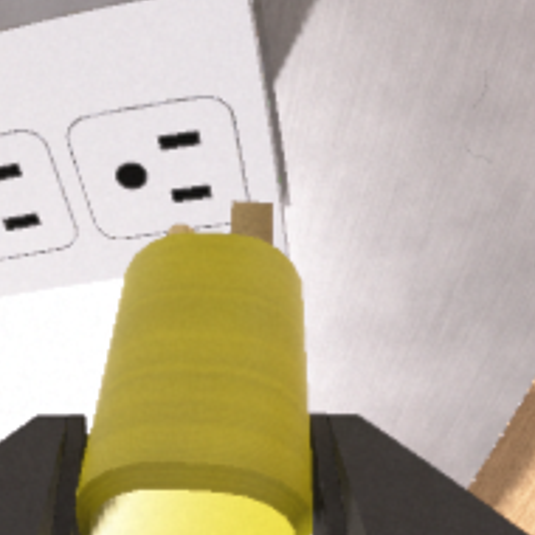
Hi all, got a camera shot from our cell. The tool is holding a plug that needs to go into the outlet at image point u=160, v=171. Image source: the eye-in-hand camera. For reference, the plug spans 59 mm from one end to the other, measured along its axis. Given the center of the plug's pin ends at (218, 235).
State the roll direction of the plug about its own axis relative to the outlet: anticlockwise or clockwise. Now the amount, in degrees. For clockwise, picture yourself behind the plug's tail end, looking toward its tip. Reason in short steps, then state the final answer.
Across its tip, its midline runs from (167, 233) to (268, 238)
Matched to the outlet, that would run from (168, 241) to (268, 230)
So it's rolled about 11° clockwise
So: 11 degrees clockwise
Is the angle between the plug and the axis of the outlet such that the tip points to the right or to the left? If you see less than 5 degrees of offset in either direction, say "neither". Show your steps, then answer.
Tip at (218, 235)
50 mm back along its center line: (197, 484)
If it were straight, that would be at (216, 491)
The difference has a component of 19.7 px to the left
At about 8.66 px/mm, that's 19.7 / 8.66 = 2.3 mm
Its tail end leans asin(2.3 / 50) = 3° that way, so its tip points to the right
So: neither
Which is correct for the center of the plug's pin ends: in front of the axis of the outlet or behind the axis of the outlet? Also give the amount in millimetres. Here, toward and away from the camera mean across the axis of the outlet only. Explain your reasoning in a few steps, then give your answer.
Tip at (218, 235), outlet at (160, 171)
Gap along the axis ≈ 32.0 mm
Pushed straight in, it lands at (218, 141)
Its miss has a component of 33.2 px toward the viewer
Scale that way ≈ 4.32 px/mm
Offset = 33.2 / 4.32 = 7.7 mm
So: 7.7 mm in front
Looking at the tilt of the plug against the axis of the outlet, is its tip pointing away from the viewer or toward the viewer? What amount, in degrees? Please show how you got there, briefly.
Tip at (218, 235)
50 mm back along its center line: (197, 484)
If it were straight, that would be at (216, 491)
The difference has a component of 5.9 px toward the viewer
At about 5.04 px/mm, that's 5.9 / 5.04 = 1.2 mm
Its tail end leans asin(1.2 / 50) = 1° that way, so its tip points away from the viewer
So: 1 degree away
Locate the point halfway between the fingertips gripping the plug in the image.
(197, 432)
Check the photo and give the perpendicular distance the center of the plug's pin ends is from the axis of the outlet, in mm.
13.4
